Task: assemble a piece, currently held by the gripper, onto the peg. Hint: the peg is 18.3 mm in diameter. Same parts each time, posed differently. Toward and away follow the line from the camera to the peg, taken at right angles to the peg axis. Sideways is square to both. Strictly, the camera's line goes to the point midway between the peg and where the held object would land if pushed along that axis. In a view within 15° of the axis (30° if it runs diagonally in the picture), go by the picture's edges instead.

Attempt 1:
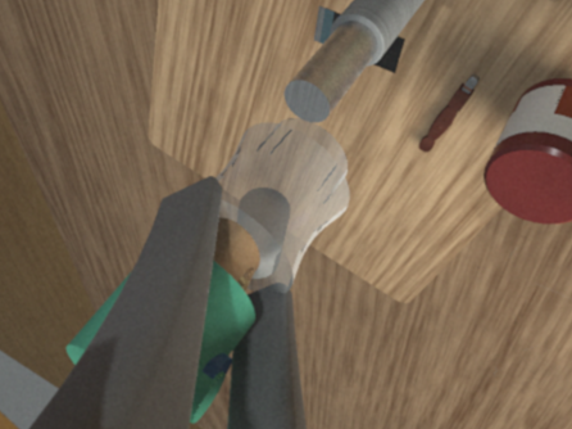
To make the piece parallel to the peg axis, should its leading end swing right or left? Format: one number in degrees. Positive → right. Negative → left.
-1
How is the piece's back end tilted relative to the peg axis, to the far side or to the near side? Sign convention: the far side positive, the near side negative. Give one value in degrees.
2

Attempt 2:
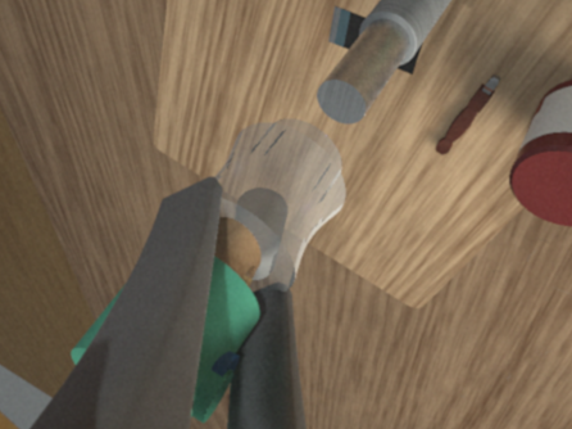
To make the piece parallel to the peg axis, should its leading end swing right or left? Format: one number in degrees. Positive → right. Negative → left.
0
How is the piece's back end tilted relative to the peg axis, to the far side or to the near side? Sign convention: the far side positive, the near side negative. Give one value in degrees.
0

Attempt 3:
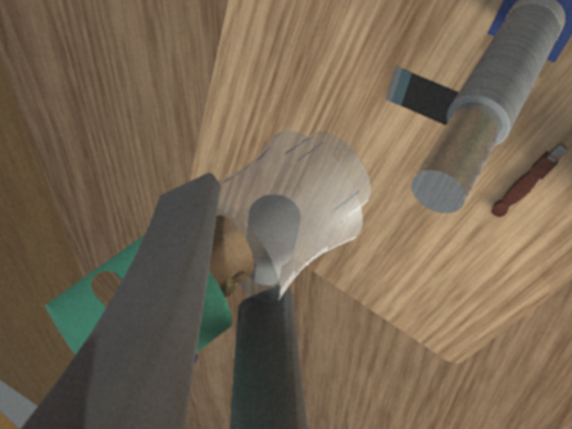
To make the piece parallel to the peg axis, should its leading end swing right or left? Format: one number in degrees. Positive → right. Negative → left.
-15
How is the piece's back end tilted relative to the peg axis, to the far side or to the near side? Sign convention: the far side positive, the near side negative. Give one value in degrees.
7

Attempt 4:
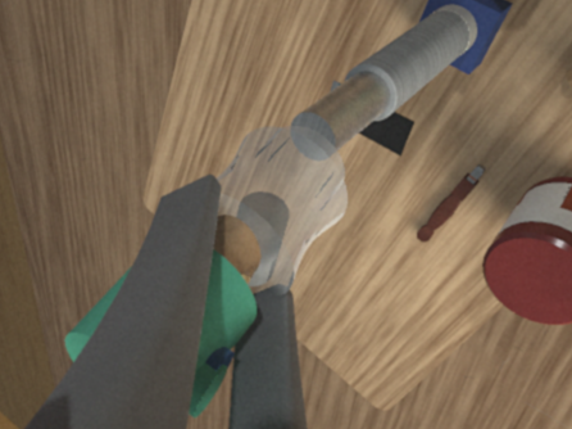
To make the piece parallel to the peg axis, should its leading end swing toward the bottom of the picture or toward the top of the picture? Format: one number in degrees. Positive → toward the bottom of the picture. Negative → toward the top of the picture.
8

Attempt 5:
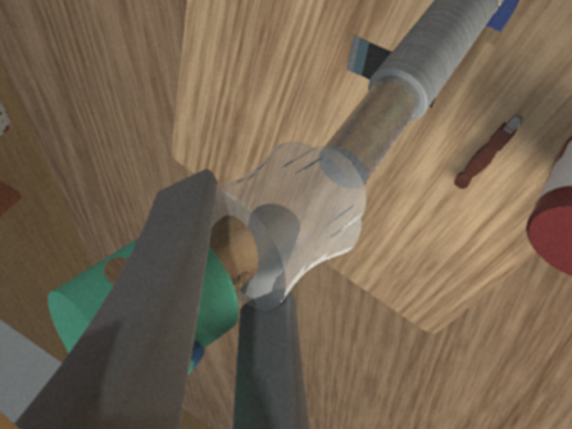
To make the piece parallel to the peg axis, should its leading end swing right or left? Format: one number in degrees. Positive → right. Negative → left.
-15
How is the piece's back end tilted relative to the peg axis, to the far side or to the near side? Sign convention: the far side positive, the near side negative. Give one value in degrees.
-5

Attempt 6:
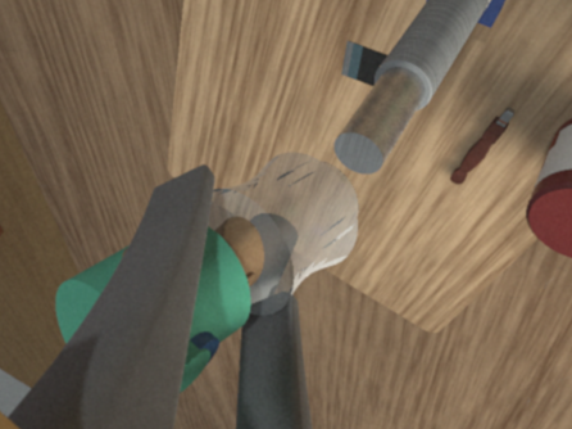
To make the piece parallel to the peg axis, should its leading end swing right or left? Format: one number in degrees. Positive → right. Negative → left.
-15
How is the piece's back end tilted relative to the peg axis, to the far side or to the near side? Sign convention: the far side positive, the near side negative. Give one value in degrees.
-13
